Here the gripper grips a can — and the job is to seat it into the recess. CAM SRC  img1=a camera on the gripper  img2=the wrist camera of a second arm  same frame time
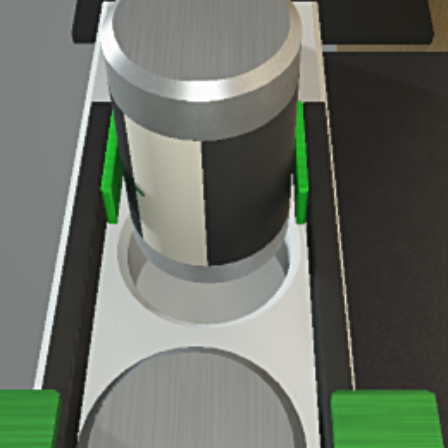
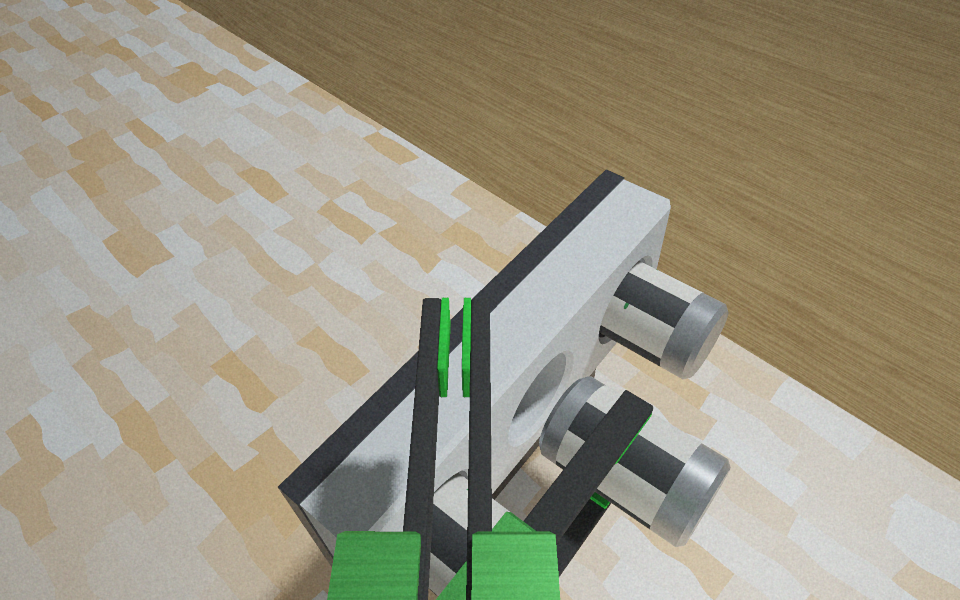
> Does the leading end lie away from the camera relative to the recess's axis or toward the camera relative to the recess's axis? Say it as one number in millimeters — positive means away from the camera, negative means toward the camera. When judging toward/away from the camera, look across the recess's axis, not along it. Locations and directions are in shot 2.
0.6

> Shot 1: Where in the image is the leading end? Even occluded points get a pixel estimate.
[210, 220]

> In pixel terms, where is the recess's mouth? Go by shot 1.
[209, 244]

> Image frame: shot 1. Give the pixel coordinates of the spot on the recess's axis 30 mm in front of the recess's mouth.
[204, 157]

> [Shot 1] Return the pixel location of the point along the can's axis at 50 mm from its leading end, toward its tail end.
[202, 45]

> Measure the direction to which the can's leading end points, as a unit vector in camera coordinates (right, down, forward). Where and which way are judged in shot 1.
[0.00, 0.69, 0.73]

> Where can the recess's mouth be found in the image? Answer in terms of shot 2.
[542, 398]

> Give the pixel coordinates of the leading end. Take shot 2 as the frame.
[563, 413]

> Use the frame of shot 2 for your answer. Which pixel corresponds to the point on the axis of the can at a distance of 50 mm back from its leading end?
[690, 495]

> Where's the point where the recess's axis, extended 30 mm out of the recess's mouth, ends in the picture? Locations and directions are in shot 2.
[613, 445]

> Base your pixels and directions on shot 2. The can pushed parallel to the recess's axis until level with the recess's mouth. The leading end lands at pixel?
[542, 399]

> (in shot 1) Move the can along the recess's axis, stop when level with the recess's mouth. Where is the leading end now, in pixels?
[212, 244]
